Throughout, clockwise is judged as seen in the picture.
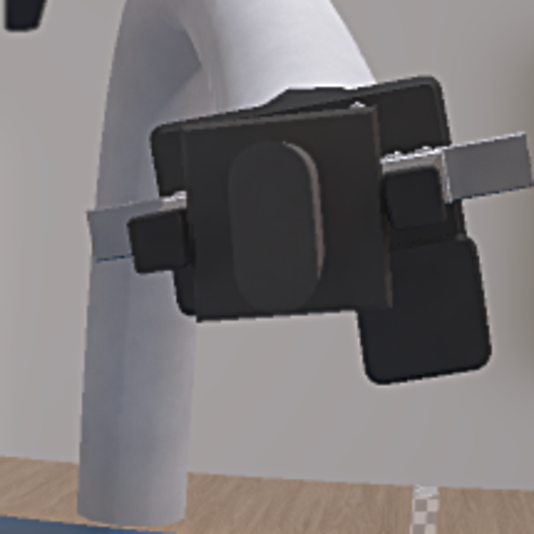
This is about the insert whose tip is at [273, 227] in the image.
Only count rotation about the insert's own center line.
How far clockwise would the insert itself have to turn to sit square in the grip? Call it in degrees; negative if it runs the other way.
-5
